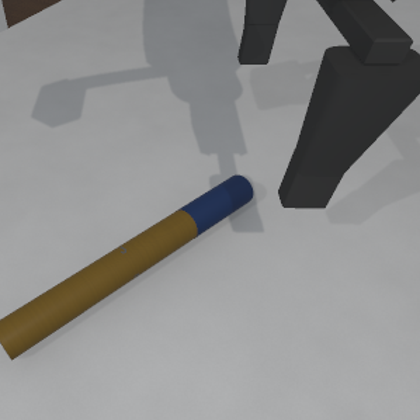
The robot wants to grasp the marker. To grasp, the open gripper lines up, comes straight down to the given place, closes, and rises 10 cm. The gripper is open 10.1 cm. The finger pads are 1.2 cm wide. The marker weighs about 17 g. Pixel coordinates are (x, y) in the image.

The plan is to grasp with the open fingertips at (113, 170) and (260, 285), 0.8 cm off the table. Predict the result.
It's held firmly, and lifts cleanly.
